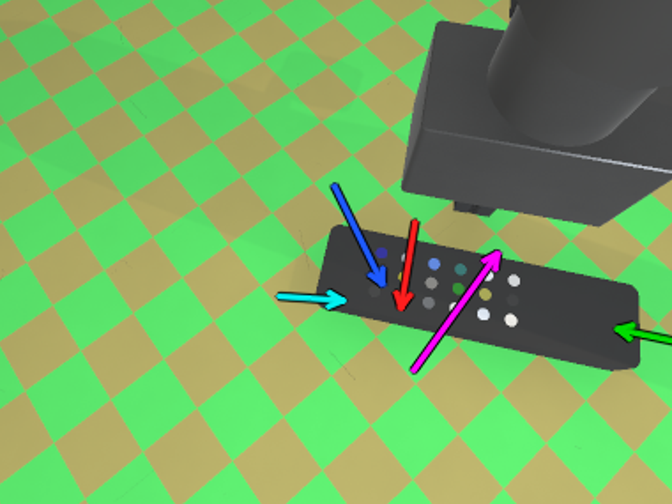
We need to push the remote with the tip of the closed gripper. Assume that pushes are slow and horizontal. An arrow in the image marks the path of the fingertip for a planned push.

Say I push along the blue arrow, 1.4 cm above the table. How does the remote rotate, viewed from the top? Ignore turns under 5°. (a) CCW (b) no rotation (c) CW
a
